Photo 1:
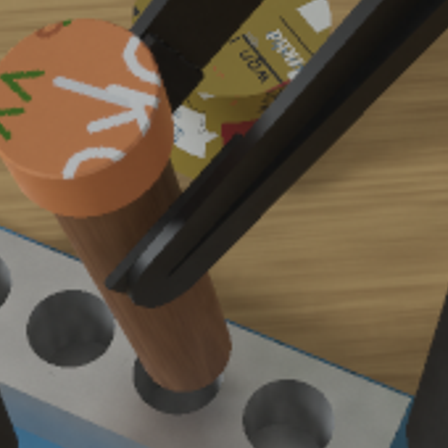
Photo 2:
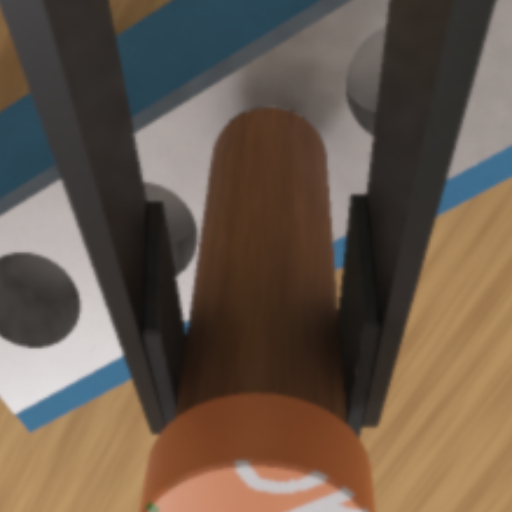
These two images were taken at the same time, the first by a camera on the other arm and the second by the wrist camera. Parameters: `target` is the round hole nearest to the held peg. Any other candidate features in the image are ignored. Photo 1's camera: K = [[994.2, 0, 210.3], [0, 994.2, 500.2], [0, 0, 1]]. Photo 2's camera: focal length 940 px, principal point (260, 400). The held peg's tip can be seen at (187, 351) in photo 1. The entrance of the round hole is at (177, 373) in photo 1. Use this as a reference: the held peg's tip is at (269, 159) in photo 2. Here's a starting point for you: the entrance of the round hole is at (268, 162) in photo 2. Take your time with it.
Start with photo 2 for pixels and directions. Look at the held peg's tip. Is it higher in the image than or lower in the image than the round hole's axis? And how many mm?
3.2 mm higher

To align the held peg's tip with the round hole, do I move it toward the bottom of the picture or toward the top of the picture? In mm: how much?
3.2 mm down

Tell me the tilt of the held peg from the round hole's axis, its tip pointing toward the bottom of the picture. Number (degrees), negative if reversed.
-11

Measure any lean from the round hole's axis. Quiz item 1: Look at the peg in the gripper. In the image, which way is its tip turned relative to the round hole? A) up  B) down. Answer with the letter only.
A
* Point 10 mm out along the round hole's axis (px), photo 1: (176, 355)
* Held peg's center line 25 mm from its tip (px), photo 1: (169, 311)
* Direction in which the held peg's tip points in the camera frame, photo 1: [0.15, 0.24, 0.96]
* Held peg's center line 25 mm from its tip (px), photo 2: (267, 218)
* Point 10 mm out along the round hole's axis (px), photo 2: (267, 175)
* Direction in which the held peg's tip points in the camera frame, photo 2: [0.02, -0.64, 0.77]
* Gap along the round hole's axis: 9.6 mm
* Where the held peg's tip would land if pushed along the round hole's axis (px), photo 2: (270, 148)
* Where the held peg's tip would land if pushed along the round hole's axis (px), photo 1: (188, 368)

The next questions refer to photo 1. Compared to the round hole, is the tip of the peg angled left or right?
Right.

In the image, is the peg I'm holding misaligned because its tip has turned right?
Yes
